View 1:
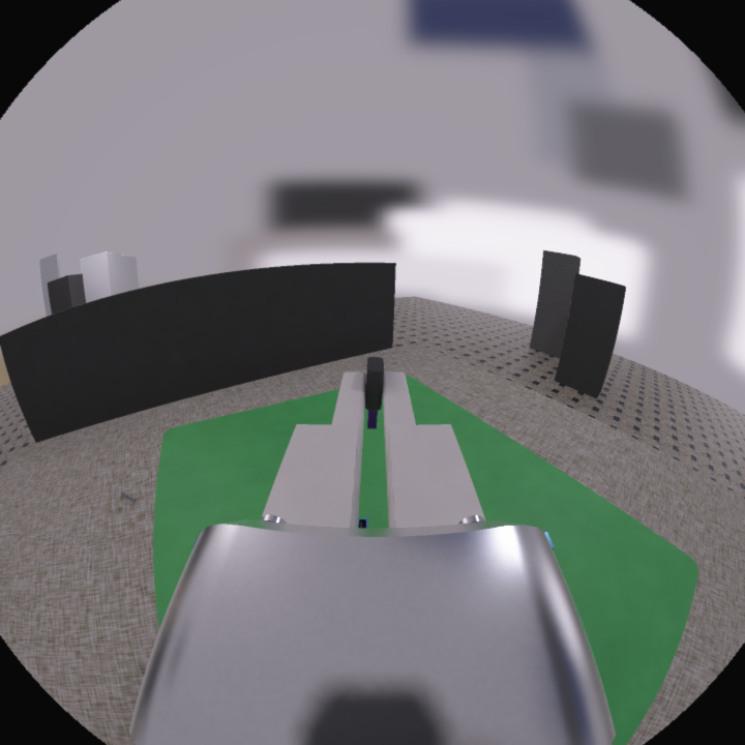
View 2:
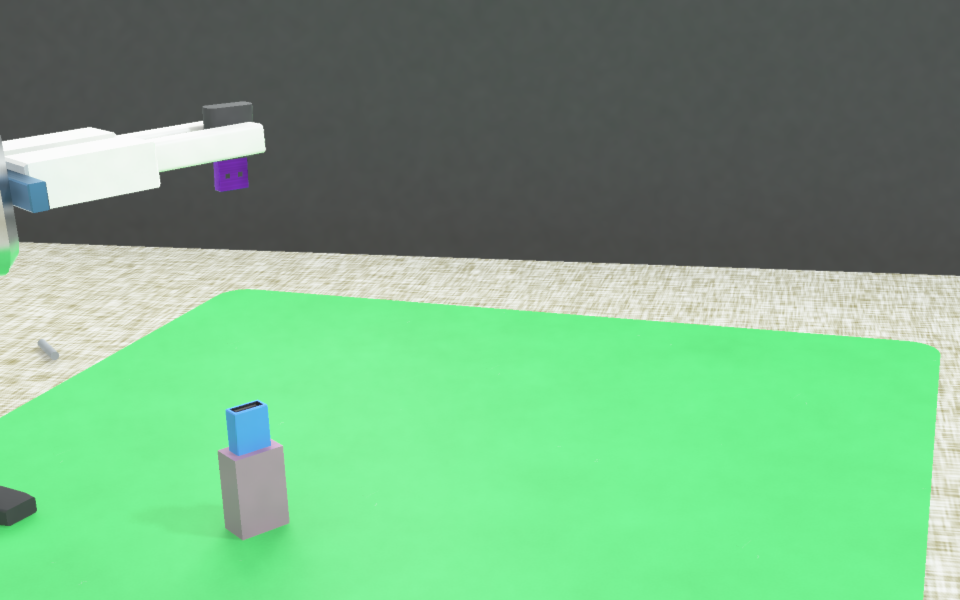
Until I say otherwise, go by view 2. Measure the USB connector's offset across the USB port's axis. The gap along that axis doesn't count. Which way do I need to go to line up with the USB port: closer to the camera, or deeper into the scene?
Deeper into the scene.
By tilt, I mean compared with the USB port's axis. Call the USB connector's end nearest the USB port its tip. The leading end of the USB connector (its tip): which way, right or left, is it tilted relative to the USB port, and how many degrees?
Left, 2°
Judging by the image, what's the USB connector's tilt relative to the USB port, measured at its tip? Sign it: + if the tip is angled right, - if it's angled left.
-2°
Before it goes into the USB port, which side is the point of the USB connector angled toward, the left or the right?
It's angled toward the left.
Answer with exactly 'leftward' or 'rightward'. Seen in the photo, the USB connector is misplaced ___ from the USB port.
rightward
